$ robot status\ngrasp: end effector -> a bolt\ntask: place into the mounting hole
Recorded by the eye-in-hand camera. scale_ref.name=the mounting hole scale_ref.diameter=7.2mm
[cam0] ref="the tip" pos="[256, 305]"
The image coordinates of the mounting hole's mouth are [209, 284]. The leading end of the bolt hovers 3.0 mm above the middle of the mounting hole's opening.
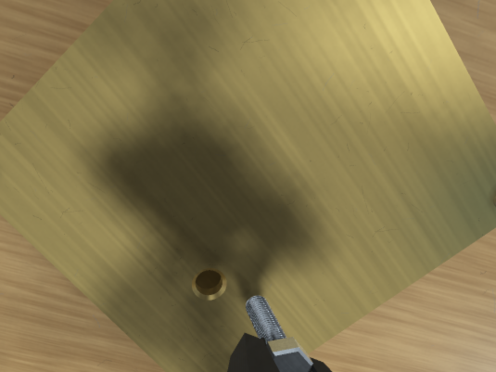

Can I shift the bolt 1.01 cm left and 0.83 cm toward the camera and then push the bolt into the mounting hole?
No. Tilt the bolt's tail end 3 degrees left, pivoting on its tip. Then make that move, and guide it straight in.
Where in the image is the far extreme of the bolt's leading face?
[258, 314]
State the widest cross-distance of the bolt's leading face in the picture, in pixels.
23 px
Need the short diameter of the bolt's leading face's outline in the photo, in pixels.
19 px
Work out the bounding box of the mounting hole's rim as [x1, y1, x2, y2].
[195, 271, 223, 296]
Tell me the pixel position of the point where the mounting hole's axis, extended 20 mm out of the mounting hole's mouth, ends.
[217, 320]
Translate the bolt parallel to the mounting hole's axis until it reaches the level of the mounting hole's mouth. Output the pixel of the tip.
[254, 300]
